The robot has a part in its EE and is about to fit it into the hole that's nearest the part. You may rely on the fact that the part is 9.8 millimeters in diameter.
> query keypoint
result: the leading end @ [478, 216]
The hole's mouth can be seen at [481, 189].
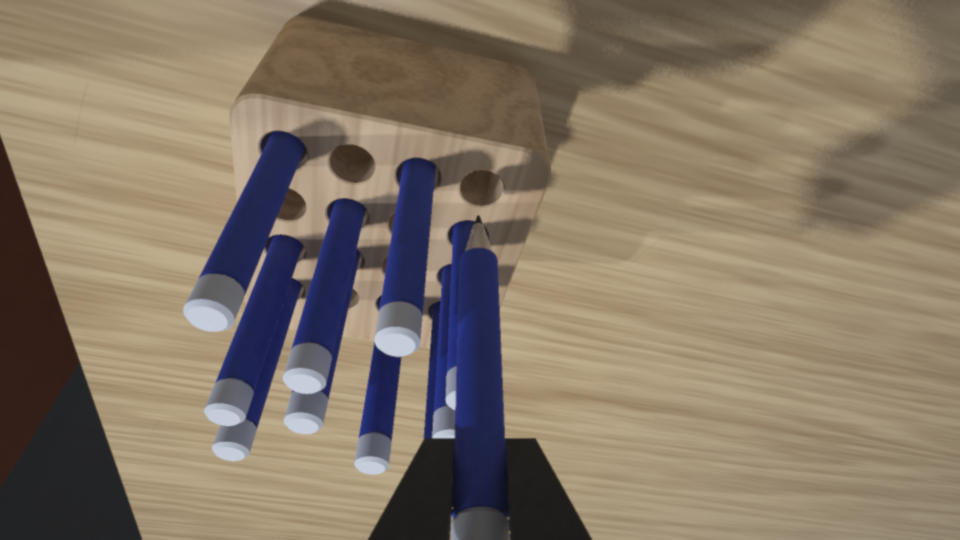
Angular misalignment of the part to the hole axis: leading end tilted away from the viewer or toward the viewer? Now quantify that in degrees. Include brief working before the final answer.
Leading end at [478, 216]
50 mm back along its center line: [479, 365]
If it were straight, that would be at [479, 364]
The difference has a component of 2.0 px away from the viewer
At about 2.8 px/mm, that's 2.0 / 2.8 = 0.7 mm
Its rear end leans asin(0.7 / 50) = 1° that way, so its leading end points toward the viewer
=> Toward, 1°

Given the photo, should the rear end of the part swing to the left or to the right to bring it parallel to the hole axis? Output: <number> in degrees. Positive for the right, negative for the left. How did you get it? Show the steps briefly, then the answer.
Leading end at [478, 216]
50 mm back along its center line: [479, 365]
If it were straight, that would be at [479, 364]
The difference has a component of 0.4 px to the left
At about 4.69 px/mm, that's 0.4 / 4.69 = 0.1 mm
Its rear end leans asin(0.1 / 50) = 0° that way
=> 0

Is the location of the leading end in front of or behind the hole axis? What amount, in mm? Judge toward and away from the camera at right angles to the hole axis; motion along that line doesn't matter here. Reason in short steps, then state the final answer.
Leading end at [478, 216], hole at [481, 189]
Gap along the axis ≈ 14.7 mm
Pushed straight in, it lands at [478, 185]
Its miss has a component of 4.0 px toward the viewer
Scale that way ≈ 2.76 px/mm
Offset = 4.0 / 2.76 = 1.4 mm
=> In front, 1.4 mm

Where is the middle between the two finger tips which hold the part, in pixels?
[480, 448]

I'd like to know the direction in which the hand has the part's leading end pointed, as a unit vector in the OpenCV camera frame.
[-0.01, -0.71, 0.71]

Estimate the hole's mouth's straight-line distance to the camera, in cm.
16.6 cm

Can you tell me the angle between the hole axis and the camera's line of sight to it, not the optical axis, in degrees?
36°

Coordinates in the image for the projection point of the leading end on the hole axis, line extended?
[482, 220]
